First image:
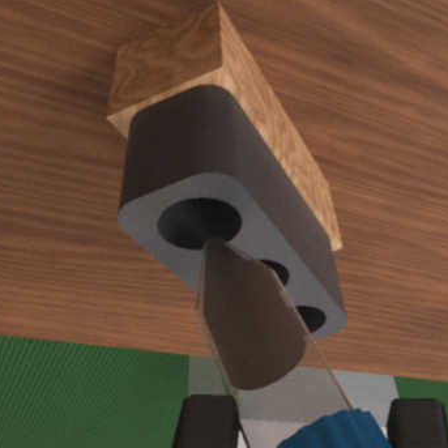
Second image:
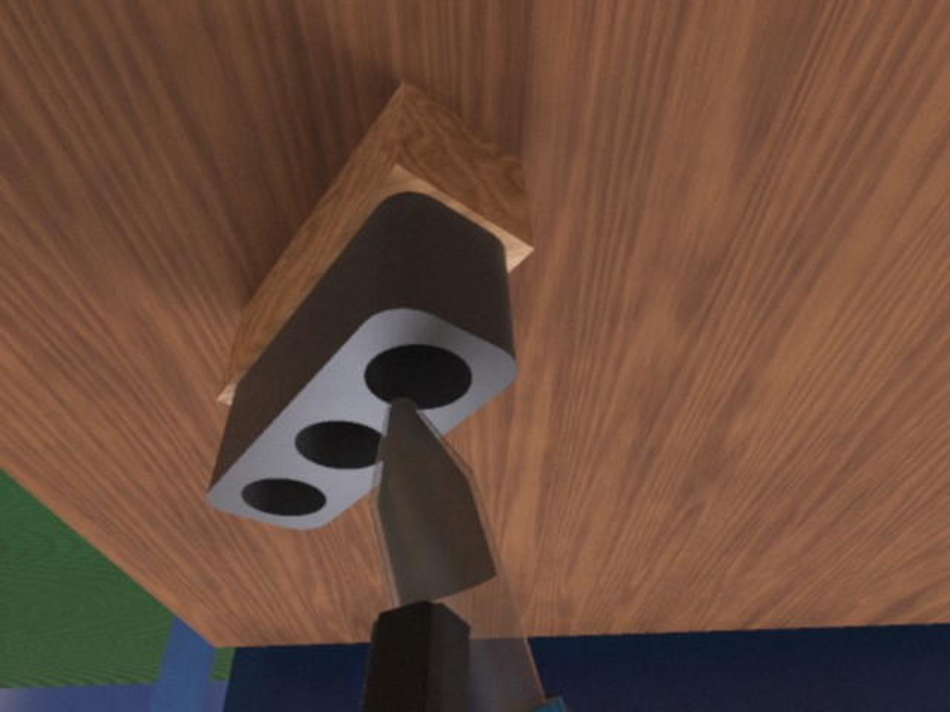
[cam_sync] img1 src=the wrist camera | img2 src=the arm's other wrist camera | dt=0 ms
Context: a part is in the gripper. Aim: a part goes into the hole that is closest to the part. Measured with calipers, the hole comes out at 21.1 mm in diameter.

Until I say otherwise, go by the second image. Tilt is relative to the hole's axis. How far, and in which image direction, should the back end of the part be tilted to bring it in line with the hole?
16.5° to the left
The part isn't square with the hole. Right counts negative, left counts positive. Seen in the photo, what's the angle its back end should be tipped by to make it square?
16.5°
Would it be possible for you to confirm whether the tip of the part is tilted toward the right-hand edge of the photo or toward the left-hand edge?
It is tilted toward the left-hand edge.
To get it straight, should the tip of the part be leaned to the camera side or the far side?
Lean it 10.3° to the far side.
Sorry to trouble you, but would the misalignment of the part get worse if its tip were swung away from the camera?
No
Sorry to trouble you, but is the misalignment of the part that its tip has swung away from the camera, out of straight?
No
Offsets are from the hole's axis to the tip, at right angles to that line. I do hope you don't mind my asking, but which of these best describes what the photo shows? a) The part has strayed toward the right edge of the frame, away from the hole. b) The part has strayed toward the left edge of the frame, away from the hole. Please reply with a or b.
b
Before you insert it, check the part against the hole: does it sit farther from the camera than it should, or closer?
Farther
